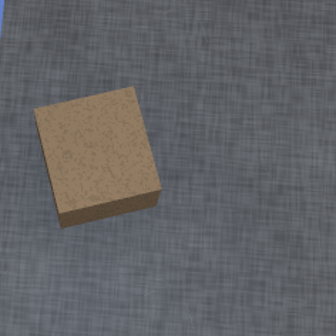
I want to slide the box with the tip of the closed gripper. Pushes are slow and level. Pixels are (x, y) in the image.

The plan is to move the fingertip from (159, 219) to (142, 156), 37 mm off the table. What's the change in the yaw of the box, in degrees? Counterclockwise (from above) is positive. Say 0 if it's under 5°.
32
